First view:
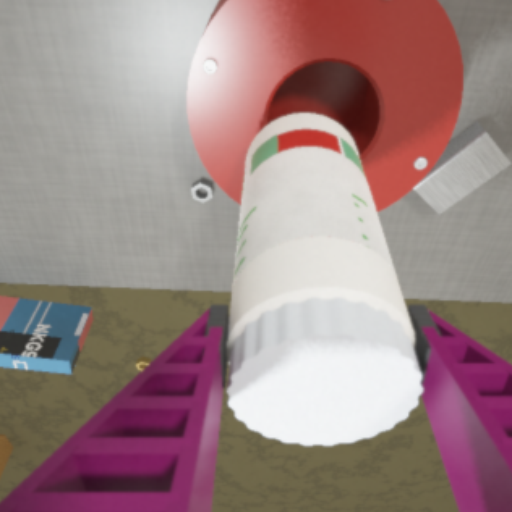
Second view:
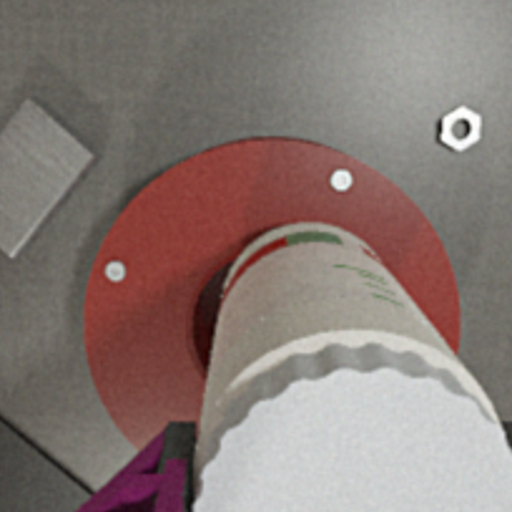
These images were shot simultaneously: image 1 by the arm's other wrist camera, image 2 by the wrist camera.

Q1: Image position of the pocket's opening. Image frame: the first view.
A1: [323, 122]
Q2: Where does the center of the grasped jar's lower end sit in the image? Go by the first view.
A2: [301, 166]
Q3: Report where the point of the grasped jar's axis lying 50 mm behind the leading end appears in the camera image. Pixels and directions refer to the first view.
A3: [307, 227]
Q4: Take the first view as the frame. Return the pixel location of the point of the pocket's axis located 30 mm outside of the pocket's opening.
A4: [330, 151]
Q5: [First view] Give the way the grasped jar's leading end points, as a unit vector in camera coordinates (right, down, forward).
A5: [0.01, -0.66, 0.75]
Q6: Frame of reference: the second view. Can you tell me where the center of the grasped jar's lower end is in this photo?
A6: [306, 307]
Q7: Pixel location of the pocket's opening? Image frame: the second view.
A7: [270, 331]
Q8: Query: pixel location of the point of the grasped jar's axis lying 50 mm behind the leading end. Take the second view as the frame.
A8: [319, 359]
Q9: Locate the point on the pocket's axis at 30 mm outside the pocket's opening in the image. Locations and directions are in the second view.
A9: [271, 358]
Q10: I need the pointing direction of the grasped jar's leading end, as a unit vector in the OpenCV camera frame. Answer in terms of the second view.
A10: [-0.01, -0.35, 0.94]
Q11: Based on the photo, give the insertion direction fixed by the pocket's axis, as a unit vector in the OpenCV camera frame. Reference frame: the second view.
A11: [0.00, -0.34, 0.94]
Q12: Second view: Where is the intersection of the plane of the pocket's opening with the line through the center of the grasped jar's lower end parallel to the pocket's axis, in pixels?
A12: [303, 293]
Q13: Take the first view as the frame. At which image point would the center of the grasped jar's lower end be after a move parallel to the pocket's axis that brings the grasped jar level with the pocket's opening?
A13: [299, 148]
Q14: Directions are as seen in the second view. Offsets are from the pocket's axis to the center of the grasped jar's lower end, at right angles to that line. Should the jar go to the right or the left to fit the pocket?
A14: It should go to the left.
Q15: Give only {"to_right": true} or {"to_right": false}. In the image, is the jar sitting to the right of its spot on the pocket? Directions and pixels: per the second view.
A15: {"to_right": true}
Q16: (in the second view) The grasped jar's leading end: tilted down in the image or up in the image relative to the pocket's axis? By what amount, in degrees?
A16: Up, 1°
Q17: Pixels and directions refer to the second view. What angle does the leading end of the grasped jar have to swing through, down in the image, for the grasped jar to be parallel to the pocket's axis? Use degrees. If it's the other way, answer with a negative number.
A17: +1
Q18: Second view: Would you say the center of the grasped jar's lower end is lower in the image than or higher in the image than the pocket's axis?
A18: Higher
